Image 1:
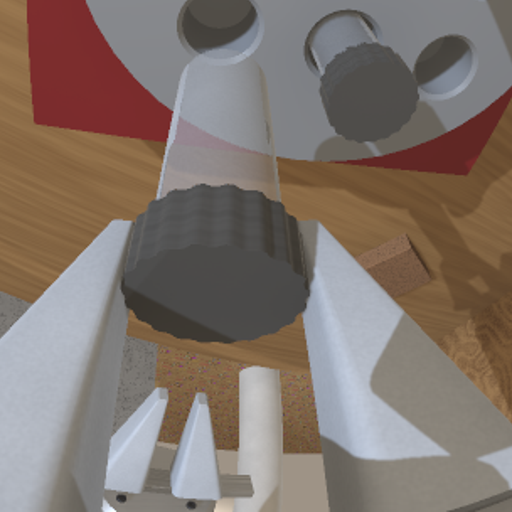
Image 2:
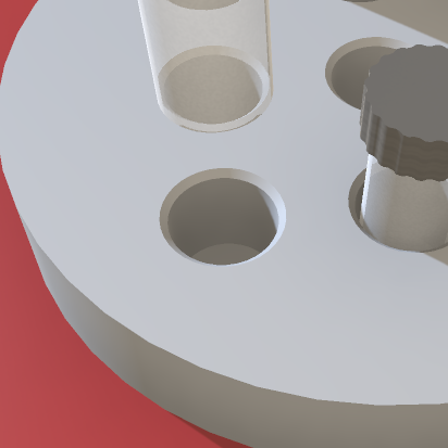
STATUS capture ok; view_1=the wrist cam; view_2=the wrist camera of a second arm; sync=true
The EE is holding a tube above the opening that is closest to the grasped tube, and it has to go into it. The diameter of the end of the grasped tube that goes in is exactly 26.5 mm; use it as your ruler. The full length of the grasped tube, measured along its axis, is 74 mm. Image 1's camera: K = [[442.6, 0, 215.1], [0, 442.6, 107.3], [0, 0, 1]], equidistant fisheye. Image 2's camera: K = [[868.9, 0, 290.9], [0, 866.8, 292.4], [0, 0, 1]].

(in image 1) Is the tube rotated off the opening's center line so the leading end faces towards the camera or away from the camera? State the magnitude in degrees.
away, 1.6°
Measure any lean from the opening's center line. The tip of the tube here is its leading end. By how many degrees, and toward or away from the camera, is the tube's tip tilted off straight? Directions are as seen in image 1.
1.6 degrees, away from the camera.
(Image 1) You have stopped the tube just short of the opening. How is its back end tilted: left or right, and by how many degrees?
Left, 2.1°
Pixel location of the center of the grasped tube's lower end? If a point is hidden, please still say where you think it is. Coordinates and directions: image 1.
[223, 87]
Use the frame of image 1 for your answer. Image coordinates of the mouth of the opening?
[220, 27]
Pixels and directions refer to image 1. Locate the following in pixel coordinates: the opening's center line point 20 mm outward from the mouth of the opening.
[221, 50]
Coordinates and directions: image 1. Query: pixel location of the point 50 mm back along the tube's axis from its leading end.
[218, 206]
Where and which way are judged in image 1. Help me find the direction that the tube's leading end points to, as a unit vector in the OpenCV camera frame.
[0.03, -0.54, 0.84]
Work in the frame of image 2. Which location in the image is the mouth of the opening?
[223, 215]
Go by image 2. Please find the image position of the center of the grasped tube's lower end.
[215, 94]
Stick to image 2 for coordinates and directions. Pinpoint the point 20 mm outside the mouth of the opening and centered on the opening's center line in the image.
[219, 165]
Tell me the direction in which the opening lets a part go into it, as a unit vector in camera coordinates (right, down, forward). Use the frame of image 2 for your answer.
[-0.02, 0.56, 0.83]
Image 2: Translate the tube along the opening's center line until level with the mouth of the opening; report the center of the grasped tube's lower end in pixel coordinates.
[223, 215]
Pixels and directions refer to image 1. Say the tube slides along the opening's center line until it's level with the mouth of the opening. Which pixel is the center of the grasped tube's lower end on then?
[221, 27]
